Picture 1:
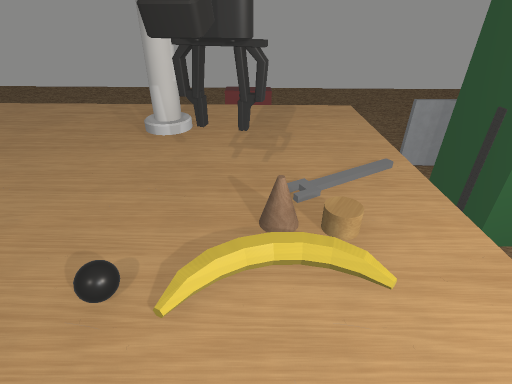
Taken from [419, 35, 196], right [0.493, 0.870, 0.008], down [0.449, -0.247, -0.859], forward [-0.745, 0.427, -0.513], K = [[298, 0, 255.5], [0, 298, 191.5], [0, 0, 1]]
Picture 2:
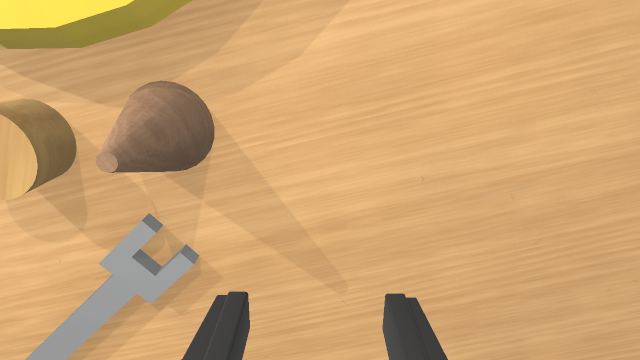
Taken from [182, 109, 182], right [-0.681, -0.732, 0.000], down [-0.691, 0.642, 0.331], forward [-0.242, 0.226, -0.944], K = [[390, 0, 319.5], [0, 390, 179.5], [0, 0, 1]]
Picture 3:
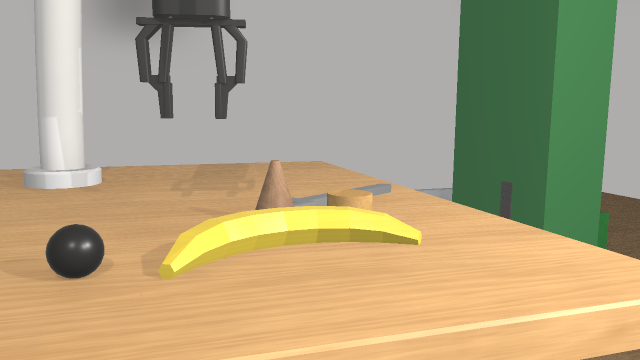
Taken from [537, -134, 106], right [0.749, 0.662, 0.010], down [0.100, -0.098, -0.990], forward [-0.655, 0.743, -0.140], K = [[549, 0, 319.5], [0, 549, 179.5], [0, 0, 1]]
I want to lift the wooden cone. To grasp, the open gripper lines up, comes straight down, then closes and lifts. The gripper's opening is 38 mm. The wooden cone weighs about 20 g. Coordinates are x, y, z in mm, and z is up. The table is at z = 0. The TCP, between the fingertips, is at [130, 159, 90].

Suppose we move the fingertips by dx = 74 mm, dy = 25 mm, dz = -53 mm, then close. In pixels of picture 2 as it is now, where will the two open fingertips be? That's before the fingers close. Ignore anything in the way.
[85, 137] and [185, 139]

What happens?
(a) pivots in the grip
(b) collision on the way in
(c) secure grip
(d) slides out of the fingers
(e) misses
c

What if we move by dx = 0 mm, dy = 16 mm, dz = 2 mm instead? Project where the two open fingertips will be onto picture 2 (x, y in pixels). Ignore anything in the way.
[211, 344] and [343, 346]

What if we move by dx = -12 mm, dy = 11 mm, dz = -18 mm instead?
[261, 316] and [373, 317]
